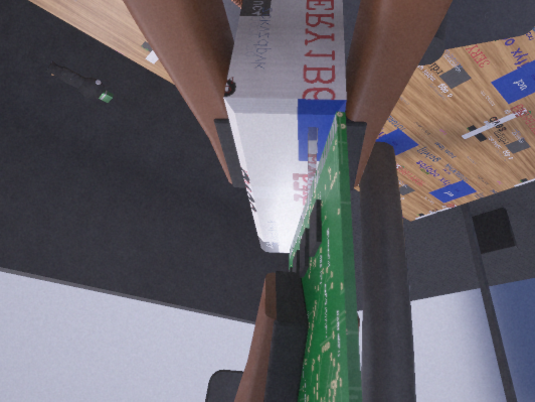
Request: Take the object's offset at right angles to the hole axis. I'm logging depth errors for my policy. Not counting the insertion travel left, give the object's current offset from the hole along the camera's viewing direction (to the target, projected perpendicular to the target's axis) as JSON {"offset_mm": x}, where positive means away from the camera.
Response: {"offset_mm": -10.5}
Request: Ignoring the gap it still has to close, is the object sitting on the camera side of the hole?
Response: Yes
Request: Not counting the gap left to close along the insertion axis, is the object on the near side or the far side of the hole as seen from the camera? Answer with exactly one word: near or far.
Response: near
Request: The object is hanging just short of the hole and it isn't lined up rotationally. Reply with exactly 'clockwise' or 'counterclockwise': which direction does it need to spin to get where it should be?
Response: counterclockwise
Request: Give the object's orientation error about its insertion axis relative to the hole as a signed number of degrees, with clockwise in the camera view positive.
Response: 9°
